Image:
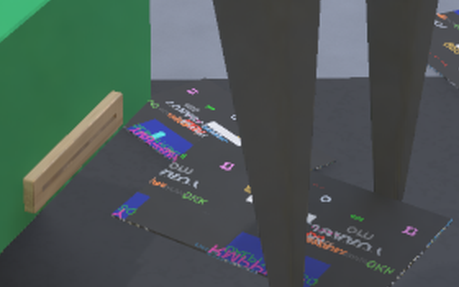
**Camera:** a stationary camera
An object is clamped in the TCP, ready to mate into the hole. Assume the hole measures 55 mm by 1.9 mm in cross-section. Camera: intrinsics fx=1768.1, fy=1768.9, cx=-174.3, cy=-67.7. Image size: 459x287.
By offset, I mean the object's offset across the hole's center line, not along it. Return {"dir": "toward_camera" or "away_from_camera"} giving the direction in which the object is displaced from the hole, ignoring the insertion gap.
{"dir": "toward_camera"}
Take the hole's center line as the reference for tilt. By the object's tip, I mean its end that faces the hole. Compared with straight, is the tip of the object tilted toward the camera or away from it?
The tip is tilted 8° away from the camera.
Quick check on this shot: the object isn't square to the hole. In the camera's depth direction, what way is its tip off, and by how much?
Away from the camera, 8°
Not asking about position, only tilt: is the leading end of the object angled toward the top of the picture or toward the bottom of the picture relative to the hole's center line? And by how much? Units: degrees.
5 degrees up
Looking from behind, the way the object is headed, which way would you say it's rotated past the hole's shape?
Counterclockwise.
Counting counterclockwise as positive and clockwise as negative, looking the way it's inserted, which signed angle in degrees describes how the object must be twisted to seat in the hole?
-4°
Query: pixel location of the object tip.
[159, 174]
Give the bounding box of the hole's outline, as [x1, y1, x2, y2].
[42, 113, 115, 192]
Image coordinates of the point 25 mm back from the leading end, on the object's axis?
[227, 198]
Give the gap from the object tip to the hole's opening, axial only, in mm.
30.6
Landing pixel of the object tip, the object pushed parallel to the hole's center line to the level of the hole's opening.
[74, 152]
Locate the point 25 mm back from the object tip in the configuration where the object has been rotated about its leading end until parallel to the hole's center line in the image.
[233, 192]
